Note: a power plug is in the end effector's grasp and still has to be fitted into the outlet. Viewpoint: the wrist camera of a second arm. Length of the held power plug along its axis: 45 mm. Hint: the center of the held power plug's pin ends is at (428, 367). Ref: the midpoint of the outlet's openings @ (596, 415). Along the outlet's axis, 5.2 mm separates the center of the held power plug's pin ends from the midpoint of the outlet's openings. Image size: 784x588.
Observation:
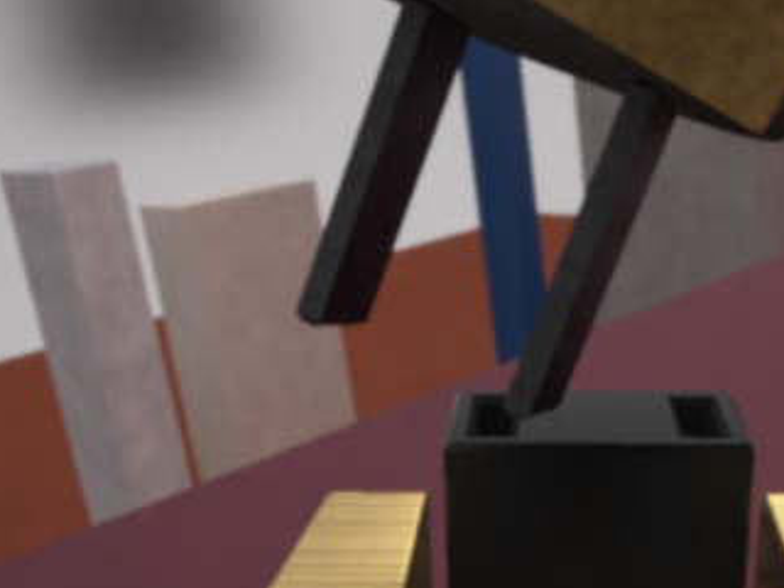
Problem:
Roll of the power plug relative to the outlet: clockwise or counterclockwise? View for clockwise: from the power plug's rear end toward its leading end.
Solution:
Clockwise

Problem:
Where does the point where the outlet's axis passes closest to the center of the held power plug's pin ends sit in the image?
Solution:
(597, 335)

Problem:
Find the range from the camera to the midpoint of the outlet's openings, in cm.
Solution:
7.2 cm

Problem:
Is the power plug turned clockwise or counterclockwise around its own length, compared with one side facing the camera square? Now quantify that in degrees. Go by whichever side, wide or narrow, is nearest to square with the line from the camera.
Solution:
Clockwise, 19.0°

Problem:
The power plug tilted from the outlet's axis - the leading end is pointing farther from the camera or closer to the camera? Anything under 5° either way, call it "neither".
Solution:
Closer

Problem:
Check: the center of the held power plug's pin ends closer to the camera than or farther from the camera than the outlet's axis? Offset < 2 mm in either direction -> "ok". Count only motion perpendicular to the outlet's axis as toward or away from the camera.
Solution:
Closer

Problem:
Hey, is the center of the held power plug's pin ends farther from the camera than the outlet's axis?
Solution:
No

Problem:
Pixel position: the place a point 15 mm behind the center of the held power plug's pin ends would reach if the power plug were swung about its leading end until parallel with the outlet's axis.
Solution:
(417, 85)

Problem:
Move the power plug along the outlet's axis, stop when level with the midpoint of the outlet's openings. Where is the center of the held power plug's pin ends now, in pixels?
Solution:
(431, 454)

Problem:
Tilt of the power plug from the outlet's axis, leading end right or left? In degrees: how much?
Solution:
Left, 21.7°

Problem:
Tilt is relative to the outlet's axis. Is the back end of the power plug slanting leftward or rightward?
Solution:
It slants rightward.

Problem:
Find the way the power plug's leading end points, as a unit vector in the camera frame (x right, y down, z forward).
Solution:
[-0.36, 0.91, 0.21]

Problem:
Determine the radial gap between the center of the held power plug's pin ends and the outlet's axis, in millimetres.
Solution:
12 mm
